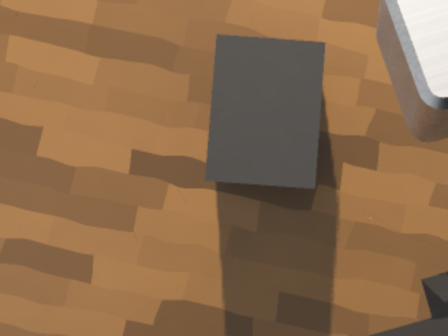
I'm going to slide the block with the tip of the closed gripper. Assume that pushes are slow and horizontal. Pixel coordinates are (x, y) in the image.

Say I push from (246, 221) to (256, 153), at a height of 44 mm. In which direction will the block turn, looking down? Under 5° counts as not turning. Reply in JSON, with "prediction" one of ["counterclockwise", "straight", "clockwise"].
{"prediction": "straight"}
